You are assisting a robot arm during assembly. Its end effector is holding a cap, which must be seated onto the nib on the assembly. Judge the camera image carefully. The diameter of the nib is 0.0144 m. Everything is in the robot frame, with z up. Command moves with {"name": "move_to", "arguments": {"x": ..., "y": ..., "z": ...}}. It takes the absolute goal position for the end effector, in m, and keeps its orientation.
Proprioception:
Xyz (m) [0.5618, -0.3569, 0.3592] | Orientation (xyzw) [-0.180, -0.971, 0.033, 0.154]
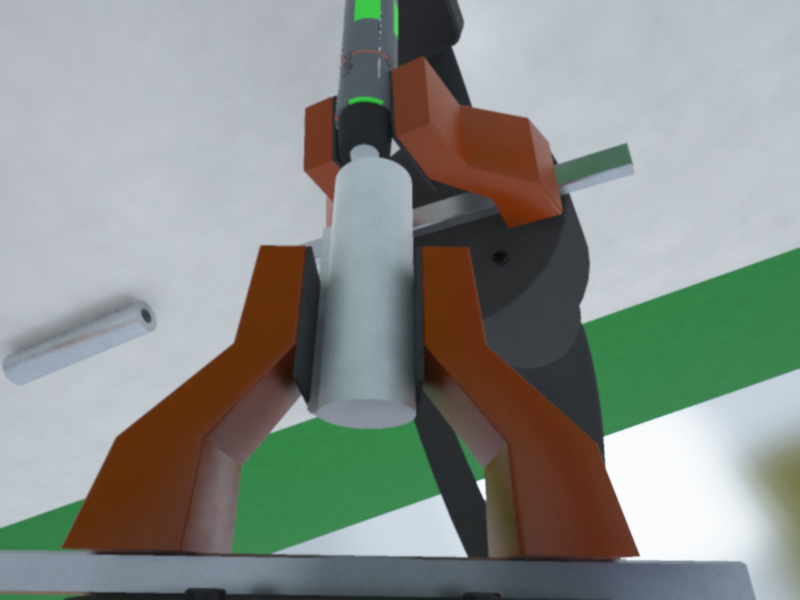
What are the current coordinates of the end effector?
[0.5618, -0.3569, 0.3592]
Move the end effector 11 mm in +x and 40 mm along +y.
{"name": "move_to", "arguments": {"x": 0.5728, "y": -0.3169, "z": 0.3592}}
